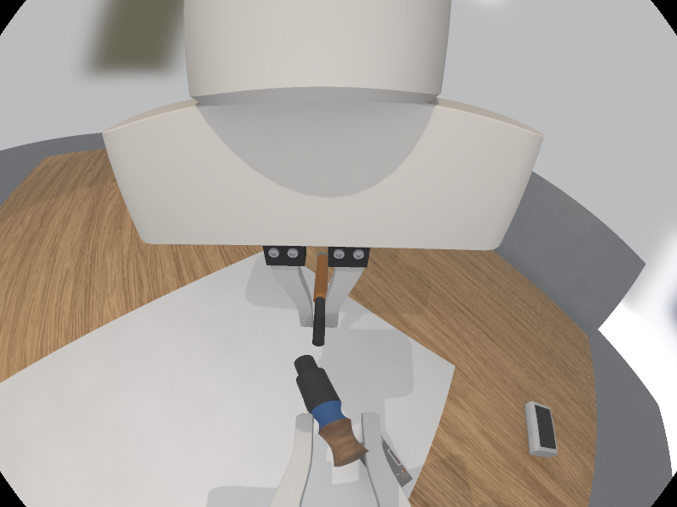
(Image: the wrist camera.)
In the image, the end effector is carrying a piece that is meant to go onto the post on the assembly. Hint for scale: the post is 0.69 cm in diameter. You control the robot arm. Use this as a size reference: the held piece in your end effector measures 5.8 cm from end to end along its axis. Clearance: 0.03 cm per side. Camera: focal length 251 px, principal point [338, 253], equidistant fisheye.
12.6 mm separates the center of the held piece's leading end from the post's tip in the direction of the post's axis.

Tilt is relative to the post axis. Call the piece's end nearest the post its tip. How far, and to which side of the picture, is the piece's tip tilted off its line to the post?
22° to the left
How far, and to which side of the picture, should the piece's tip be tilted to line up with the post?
22° to the right
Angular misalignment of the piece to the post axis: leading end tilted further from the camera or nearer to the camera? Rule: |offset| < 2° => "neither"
Further
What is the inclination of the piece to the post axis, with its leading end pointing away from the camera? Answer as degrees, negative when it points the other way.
8
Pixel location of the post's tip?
[318, 343]
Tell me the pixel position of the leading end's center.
[303, 361]
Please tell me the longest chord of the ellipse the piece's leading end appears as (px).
21 px
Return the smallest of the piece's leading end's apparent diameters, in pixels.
12 px
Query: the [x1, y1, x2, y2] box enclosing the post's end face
[312, 339, 324, 346]
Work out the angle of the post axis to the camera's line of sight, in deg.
55°
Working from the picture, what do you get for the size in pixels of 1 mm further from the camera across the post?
1.0
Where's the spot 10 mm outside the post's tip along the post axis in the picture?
[317, 358]
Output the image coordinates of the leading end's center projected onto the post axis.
[317, 362]
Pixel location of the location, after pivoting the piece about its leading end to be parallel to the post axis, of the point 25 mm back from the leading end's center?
[300, 404]
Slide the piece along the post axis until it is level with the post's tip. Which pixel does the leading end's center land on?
[305, 342]
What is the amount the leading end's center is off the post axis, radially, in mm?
7.3 mm
